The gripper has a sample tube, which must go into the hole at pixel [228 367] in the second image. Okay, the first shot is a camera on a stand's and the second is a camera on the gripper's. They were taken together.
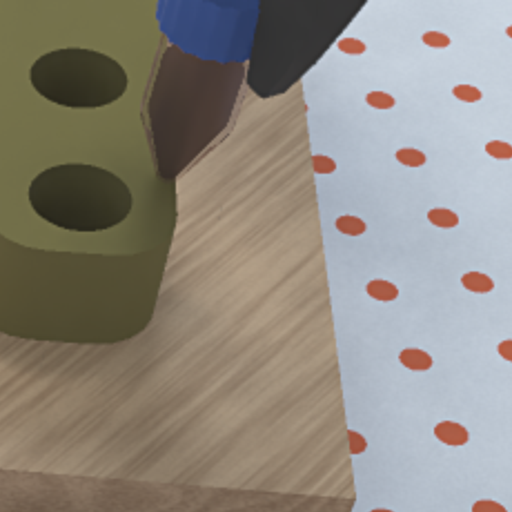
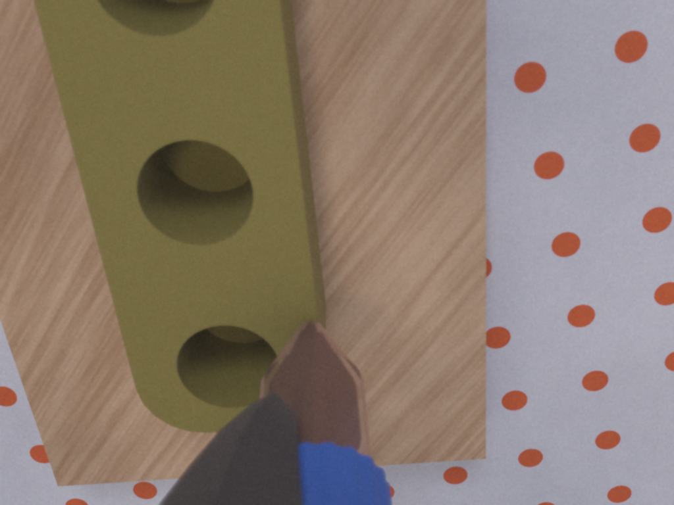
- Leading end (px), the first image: (167, 175)
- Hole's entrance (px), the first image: (80, 197)
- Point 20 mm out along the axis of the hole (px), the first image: (97, 112)
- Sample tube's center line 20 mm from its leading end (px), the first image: (193, 96)
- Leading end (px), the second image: (310, 329)
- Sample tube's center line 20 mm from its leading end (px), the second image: (313, 407)
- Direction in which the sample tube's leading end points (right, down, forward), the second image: [-0.04, -0.56, 0.83]
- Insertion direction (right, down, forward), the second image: [0.00, -0.49, 0.87]
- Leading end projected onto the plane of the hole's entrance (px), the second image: (310, 328)
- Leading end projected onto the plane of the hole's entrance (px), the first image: (167, 176)
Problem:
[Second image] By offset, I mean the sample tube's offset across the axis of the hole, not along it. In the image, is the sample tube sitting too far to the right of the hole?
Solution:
Yes
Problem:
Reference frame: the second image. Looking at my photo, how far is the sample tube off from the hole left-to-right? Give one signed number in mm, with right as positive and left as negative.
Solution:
+14.3 mm
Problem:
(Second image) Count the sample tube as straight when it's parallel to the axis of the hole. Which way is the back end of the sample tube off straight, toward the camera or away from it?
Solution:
Away from the camera, by 4.1°.
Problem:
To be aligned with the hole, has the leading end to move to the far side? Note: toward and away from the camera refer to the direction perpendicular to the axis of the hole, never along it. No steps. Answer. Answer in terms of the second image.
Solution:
Yes
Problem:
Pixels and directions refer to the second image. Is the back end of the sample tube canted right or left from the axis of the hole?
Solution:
Right
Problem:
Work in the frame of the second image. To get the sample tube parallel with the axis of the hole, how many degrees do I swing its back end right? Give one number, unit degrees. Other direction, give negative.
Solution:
-3.3
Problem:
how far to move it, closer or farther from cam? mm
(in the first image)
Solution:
closer, 10.1 mm
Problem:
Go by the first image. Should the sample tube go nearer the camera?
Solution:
Yes
